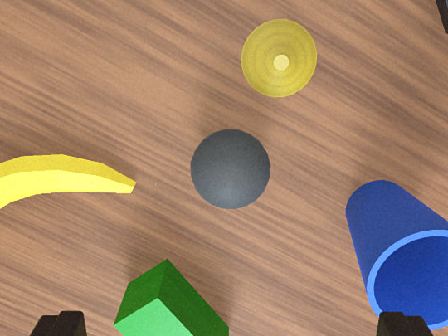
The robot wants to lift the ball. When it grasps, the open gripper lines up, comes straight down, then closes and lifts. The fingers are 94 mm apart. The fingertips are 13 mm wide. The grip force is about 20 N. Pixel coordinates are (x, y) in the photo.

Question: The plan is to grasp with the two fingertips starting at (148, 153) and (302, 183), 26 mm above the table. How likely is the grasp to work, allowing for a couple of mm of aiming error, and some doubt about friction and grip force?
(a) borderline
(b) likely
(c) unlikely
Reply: b
